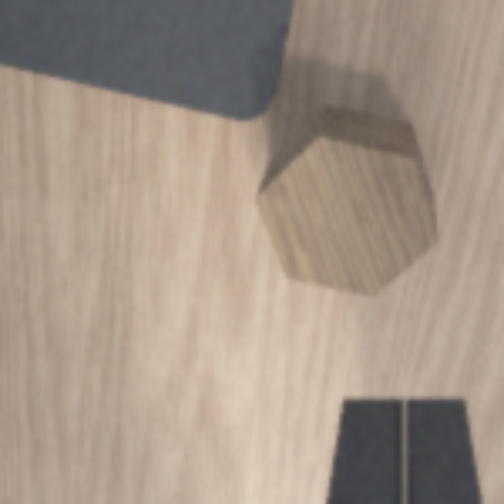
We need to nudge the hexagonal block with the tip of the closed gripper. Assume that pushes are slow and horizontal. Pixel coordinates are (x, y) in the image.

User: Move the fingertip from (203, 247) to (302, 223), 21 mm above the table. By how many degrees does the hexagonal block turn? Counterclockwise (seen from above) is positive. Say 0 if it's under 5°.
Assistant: 0
